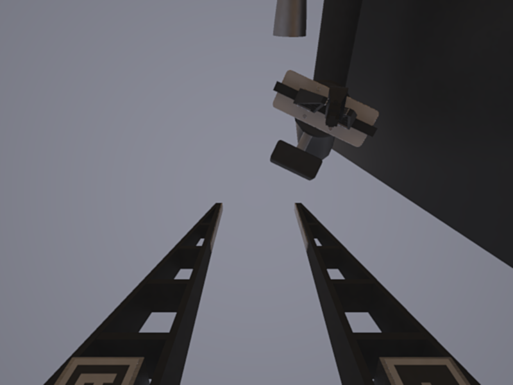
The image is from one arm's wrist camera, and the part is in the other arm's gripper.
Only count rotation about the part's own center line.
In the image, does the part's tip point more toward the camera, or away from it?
toward
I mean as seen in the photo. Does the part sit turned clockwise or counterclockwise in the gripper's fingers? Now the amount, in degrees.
19.5° counterclockwise
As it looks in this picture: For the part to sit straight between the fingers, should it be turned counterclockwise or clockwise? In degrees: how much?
19.5° clockwise
